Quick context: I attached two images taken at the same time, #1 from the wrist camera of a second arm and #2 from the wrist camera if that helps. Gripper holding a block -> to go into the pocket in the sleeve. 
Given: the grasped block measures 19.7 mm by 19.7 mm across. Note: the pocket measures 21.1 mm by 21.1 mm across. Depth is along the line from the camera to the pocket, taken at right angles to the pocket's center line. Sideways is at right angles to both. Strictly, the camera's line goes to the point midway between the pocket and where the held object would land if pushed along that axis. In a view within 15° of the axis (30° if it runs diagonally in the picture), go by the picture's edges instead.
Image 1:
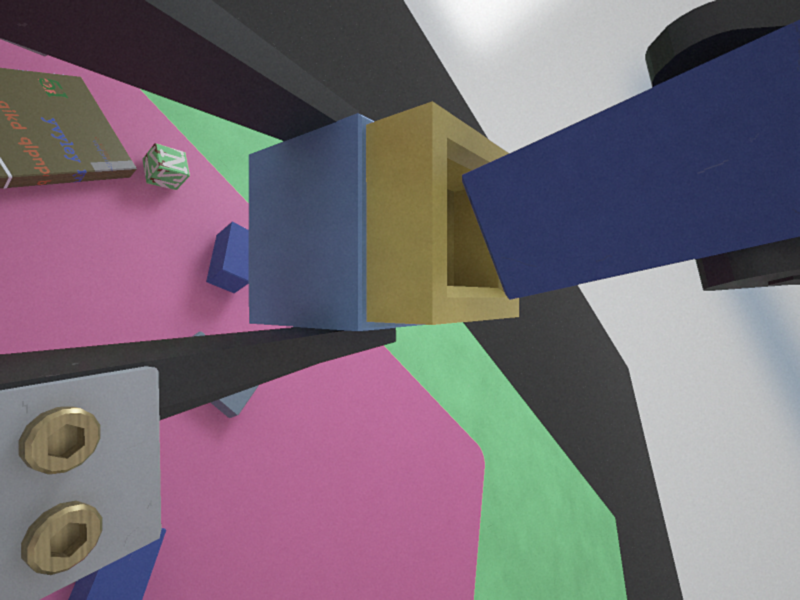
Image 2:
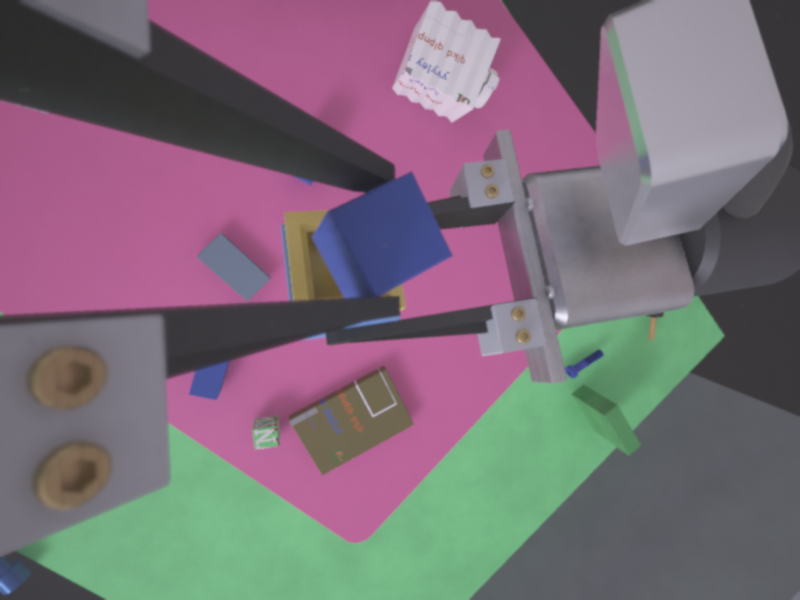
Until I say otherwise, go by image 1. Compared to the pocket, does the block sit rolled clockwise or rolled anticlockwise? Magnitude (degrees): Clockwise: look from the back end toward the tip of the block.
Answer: 22.3° anticlockwise

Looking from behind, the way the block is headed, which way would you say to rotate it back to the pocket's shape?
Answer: Clockwise.

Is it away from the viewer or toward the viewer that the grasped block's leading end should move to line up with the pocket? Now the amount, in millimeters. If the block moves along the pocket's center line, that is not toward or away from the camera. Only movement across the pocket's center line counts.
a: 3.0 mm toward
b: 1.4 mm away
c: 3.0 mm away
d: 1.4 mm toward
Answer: c

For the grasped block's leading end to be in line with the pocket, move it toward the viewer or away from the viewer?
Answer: Away

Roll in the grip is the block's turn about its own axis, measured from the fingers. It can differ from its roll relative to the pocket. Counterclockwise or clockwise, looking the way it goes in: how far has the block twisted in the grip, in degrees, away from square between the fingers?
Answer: counterclockwise, 26.0 degrees
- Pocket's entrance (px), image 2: (345, 260)
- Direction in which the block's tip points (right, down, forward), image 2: [-0.29, -0.01, 0.96]
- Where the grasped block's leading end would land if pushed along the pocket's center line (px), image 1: (475, 227)
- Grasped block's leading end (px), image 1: (504, 224)
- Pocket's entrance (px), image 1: (483, 228)
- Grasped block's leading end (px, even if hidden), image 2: (357, 253)
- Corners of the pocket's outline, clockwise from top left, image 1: (453, 153), (507, 182), (507, 287), (453, 285)
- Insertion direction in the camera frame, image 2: [-0.23, 0.19, 0.95]
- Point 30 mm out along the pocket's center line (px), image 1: (685, 205)

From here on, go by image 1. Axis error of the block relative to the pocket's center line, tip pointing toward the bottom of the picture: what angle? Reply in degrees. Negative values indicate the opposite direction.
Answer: +11.9

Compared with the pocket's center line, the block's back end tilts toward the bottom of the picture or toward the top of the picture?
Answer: Up
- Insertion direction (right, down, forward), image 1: [-0.79, 0.00, 0.62]
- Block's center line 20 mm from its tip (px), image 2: (372, 245)
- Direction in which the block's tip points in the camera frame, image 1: [-0.75, 0.20, 0.62]
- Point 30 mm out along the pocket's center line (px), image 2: (359, 224)
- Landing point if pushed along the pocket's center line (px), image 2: (355, 258)
